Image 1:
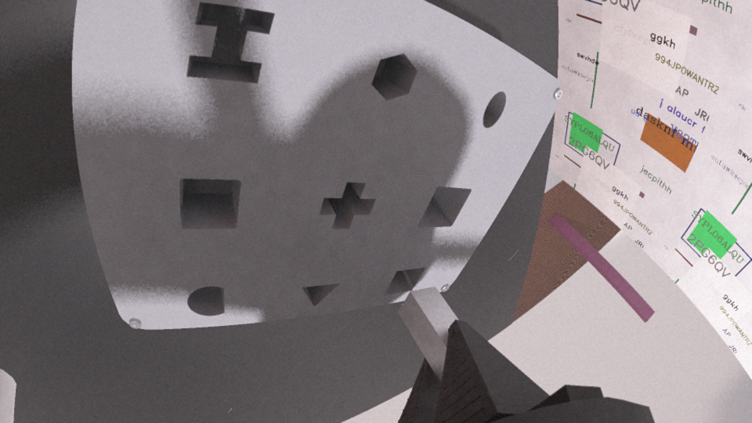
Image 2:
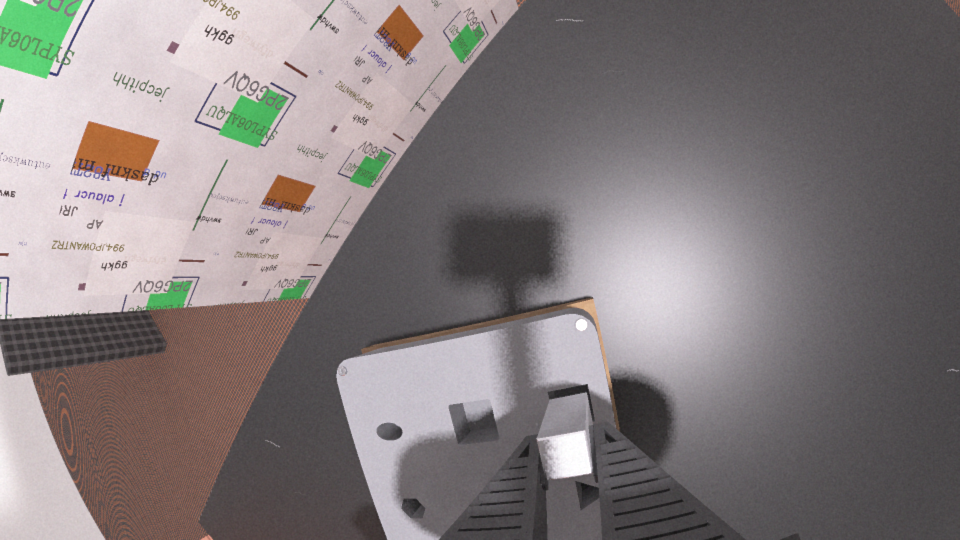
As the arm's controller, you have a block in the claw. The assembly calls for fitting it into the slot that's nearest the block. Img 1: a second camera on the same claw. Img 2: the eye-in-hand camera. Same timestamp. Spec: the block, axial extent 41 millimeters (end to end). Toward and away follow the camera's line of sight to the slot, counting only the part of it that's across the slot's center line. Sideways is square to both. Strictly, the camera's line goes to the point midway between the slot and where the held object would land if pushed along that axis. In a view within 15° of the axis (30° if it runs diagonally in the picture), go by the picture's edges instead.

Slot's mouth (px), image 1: [404, 281]
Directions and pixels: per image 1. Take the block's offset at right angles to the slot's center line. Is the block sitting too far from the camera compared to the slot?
Yes
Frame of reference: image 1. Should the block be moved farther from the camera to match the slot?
No
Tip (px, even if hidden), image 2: [571, 412]
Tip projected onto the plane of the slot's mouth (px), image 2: [572, 404]
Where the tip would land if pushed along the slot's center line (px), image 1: [405, 282]
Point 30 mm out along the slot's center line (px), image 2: [567, 433]
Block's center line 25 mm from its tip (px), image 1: [444, 341]
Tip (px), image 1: [416, 298]
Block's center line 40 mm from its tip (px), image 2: [565, 455]
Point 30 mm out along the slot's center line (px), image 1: [437, 331]
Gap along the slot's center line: 10.4 mm
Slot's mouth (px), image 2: [571, 406]
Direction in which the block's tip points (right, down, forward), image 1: [-0.42, -0.61, 0.67]
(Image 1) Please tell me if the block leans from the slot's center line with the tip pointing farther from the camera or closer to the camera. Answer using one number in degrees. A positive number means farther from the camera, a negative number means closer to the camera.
0
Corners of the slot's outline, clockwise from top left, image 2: [547, 391], [587, 383], [595, 421], [555, 428]
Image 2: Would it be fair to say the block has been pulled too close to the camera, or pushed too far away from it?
pulled
